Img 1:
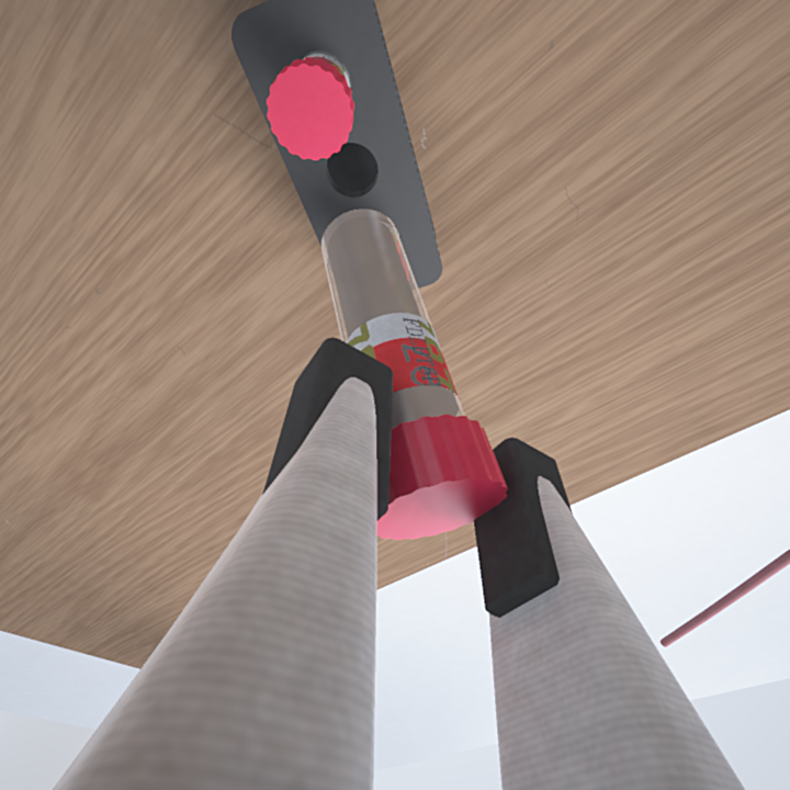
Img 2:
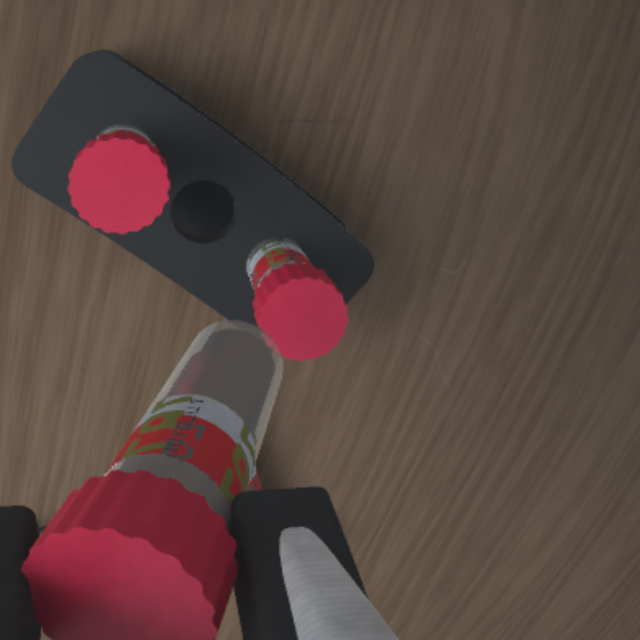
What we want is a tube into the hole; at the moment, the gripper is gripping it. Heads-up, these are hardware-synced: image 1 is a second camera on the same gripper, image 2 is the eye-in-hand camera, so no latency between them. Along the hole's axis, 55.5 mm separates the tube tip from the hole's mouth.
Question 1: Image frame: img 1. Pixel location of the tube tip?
(358, 240)
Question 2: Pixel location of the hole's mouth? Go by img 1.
(352, 171)
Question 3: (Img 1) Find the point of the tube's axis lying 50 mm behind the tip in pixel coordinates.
(436, 505)
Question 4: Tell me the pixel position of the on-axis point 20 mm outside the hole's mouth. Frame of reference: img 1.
(348, 198)
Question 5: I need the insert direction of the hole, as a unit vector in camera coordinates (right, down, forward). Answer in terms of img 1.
[-0.03, -0.67, 0.74]
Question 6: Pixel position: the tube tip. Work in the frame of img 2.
(236, 362)
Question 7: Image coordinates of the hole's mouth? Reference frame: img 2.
(203, 212)
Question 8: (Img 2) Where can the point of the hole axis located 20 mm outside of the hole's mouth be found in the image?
(212, 240)
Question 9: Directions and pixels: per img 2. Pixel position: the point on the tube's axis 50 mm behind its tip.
(118, 605)
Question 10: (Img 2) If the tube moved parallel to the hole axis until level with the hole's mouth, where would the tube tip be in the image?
(205, 243)
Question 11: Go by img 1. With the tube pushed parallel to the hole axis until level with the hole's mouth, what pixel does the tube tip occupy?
(365, 147)
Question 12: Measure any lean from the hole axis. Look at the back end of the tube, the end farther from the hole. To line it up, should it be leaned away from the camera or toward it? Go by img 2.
Away
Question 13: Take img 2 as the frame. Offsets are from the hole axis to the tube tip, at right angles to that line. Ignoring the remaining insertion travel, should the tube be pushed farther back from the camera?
No.
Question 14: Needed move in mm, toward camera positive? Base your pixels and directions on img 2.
6.8 mm
